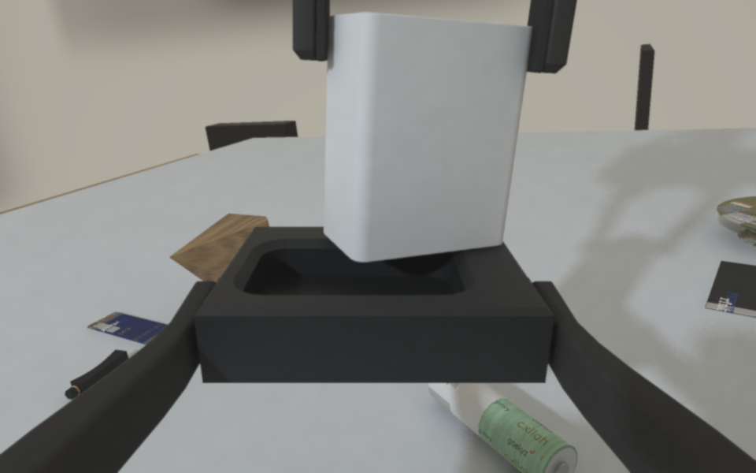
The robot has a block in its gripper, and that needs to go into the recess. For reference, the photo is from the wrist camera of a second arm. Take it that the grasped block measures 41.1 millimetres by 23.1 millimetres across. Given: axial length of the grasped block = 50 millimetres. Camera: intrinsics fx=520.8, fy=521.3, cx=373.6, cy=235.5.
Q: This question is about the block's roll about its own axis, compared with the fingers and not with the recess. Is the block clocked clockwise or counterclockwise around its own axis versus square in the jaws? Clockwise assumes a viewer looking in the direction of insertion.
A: Counterclockwise
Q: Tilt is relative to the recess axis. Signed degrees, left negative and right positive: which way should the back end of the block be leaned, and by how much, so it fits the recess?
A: -3°
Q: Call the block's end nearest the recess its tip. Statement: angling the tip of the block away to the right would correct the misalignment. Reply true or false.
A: true
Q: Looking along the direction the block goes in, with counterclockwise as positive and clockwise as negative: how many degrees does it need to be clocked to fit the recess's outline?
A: -25°
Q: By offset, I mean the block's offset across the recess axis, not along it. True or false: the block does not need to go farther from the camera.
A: True
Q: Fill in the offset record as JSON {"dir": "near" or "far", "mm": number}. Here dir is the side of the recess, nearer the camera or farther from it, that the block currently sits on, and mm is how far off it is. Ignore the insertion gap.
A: {"dir": "far", "mm": 14}
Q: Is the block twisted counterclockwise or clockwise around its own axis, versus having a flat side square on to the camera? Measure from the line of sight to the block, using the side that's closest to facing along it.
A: Counterclockwise
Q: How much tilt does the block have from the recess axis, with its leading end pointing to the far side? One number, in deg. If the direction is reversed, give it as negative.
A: 0
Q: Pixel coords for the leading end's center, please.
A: (412, 237)
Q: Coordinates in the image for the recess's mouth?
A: (355, 263)
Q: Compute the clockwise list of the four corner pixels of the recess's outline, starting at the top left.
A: (264, 241), (449, 241), (469, 290), (236, 290)
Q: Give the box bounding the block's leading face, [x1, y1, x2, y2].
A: [320, 217, 507, 264]
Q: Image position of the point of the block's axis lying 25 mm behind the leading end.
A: (421, 137)
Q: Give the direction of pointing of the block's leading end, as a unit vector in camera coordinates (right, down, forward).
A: [-0.05, 0.94, 0.33]
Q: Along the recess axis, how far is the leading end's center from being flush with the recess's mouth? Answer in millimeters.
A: 1 mm
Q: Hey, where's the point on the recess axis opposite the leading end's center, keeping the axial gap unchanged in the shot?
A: (355, 257)
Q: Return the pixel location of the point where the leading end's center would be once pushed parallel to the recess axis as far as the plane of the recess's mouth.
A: (412, 242)
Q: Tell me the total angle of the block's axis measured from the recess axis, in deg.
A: 3
